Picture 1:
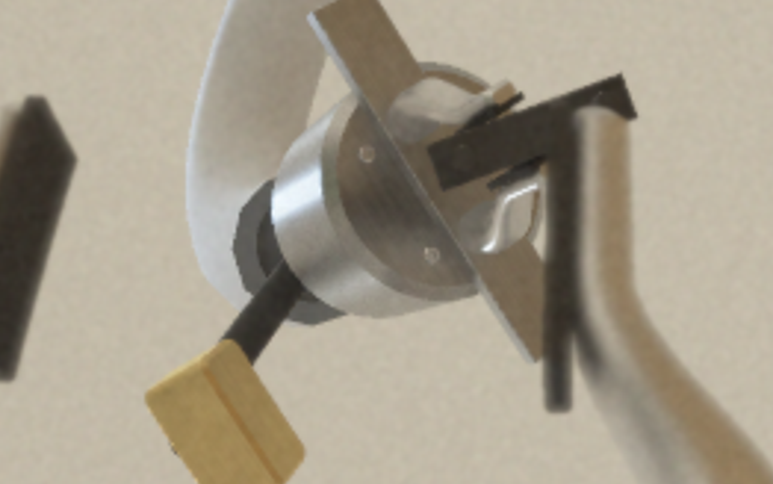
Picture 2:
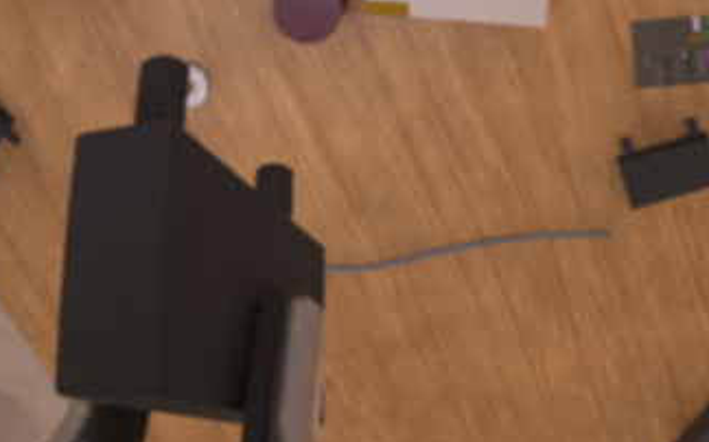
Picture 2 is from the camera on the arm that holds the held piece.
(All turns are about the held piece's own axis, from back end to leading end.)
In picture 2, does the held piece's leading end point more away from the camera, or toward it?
away
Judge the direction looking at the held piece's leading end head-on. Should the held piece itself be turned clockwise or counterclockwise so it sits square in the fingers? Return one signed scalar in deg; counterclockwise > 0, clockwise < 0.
12
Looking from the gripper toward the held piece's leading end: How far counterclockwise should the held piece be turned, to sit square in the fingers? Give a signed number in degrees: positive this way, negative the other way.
-12
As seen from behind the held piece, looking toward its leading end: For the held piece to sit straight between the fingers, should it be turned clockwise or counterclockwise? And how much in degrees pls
clockwise, 12 degrees
